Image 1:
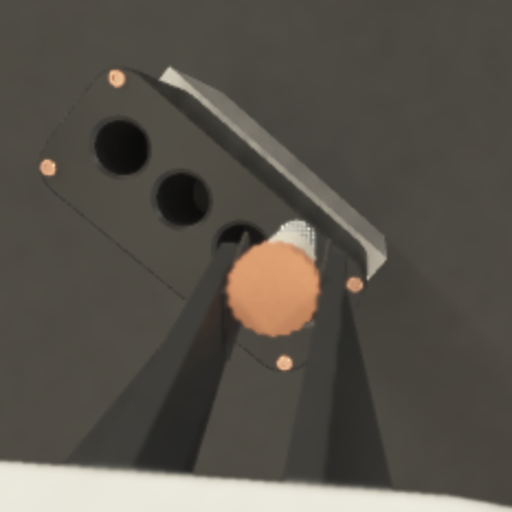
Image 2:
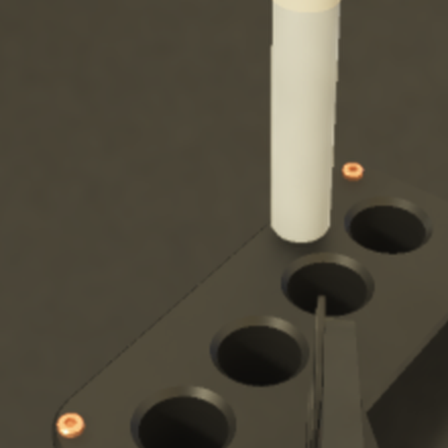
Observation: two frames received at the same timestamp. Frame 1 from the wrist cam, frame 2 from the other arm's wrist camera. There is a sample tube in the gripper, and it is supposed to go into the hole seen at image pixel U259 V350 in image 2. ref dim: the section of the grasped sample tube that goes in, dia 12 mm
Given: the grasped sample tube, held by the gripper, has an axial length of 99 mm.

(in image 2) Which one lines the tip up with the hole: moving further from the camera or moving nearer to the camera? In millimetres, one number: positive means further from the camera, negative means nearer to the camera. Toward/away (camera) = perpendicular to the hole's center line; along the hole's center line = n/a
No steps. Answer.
-36
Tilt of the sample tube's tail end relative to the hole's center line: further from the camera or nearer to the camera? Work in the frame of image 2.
further
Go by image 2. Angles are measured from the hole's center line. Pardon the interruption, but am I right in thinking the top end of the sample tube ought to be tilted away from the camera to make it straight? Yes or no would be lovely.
No
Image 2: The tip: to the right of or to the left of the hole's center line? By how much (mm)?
right, 7 mm
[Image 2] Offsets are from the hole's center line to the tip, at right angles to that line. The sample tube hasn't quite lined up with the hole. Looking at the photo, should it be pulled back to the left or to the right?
It should be pulled back to the left.
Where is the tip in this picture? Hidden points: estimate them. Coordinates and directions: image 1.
[296, 240]
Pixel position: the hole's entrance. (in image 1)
[181, 200]
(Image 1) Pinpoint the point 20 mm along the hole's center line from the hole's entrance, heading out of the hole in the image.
[161, 203]
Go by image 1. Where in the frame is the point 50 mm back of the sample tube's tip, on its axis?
[288, 258]
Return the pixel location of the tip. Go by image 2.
[300, 226]
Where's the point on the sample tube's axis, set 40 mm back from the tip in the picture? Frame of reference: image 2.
[305, 45]
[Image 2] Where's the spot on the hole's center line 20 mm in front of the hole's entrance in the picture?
[262, 269]
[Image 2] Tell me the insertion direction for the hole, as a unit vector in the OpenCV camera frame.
[-0.05, 0.65, 0.76]
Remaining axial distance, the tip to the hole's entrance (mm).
1 mm
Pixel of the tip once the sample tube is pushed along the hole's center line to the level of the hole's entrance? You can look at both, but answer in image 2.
[300, 228]
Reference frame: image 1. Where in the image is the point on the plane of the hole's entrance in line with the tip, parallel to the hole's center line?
[297, 239]
